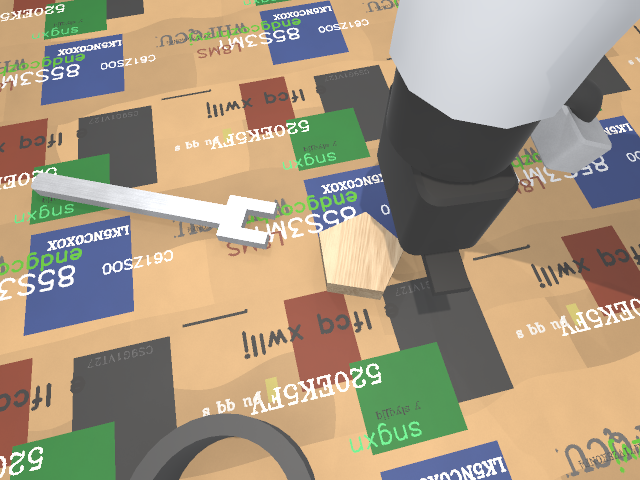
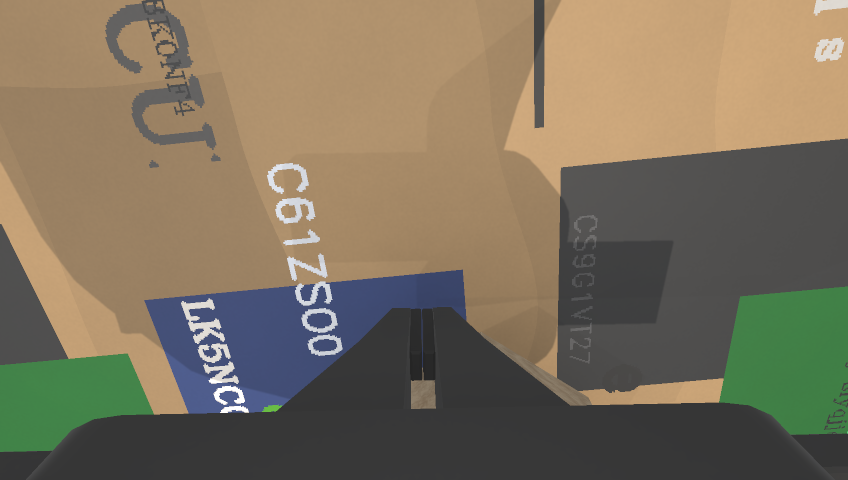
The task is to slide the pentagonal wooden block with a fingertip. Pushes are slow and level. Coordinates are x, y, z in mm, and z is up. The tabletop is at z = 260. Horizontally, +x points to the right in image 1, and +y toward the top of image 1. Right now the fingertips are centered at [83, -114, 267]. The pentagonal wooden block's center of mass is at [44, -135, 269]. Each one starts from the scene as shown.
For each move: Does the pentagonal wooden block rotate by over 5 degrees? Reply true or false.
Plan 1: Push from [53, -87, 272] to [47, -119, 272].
false
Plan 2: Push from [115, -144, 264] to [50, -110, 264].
true
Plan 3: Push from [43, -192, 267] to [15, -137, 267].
true
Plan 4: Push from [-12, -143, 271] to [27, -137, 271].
false
